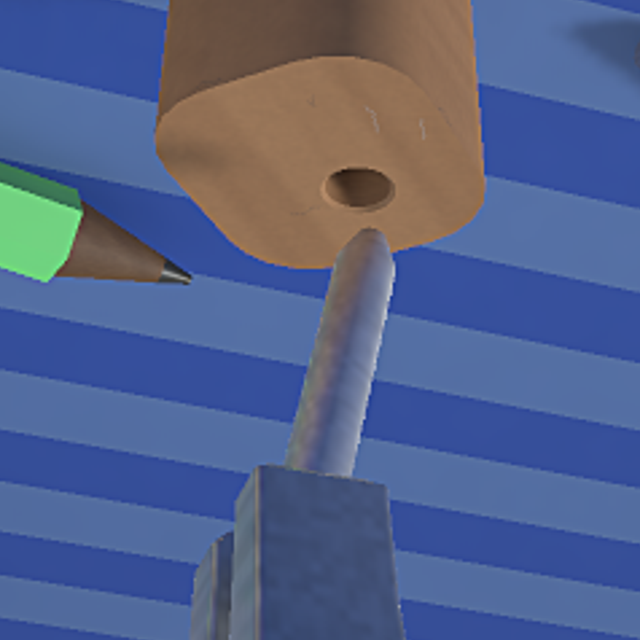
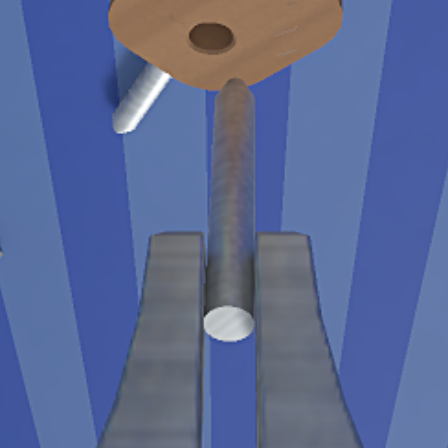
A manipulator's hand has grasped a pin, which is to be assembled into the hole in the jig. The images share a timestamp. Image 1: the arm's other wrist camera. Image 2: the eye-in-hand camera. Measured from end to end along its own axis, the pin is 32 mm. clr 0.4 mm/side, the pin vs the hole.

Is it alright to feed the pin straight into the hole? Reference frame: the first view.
No. Tilt the pin's tail end 11.2° right and 5.2° to the far side, pivoting on its tip. Move the pin 1.1 mm left and 3.1 mm to the far side. Then guide it straight in.
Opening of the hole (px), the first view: [358, 190]
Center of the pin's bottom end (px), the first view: [372, 237]
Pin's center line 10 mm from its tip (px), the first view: [346, 345]
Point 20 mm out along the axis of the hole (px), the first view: [359, 420]
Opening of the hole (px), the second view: [210, 38]
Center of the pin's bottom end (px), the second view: [235, 85]
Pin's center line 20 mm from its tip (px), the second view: [231, 222]
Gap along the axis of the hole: 6.6 mm
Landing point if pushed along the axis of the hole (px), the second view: [237, 39]
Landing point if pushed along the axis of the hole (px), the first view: [371, 167]
